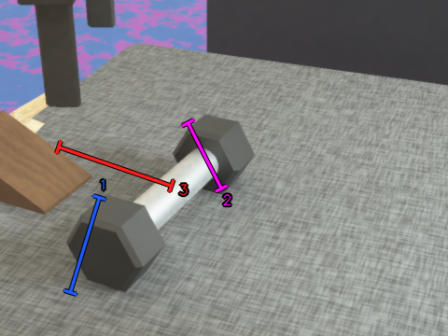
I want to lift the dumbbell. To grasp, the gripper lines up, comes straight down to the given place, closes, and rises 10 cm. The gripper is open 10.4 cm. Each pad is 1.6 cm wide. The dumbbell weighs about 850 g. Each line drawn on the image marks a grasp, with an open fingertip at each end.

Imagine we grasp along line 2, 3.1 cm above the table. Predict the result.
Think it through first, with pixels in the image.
Open fingertips: [187, 122] and [221, 188]
Way in: clear.
The fingers overlap it by 1.7 cm from their tips.
They meet a corner or a slope.
That's too steep for friction to hold.
Answer: It slips out of the fingers as they lift.
